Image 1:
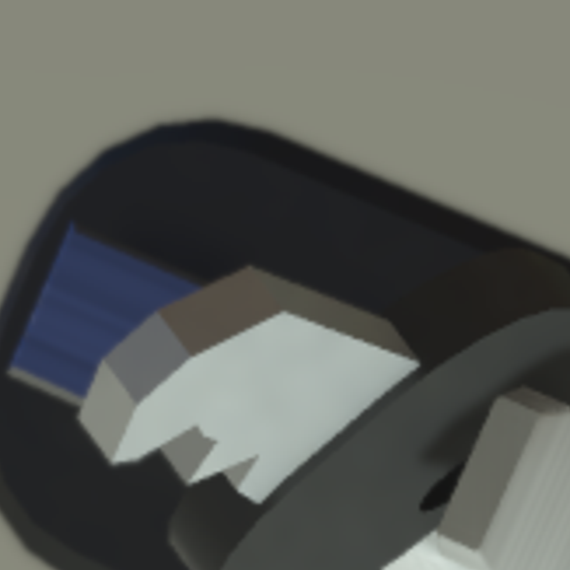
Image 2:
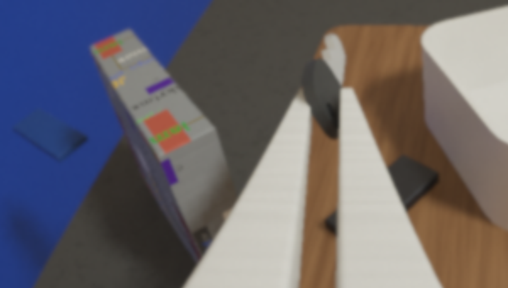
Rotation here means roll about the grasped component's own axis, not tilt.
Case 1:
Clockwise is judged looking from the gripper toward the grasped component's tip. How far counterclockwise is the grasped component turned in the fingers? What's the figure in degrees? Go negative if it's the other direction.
28
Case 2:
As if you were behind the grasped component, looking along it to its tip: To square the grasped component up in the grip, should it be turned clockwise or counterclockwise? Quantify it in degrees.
Clockwise, 28 deg
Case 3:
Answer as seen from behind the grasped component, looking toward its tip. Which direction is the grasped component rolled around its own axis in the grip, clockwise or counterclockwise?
Counterclockwise
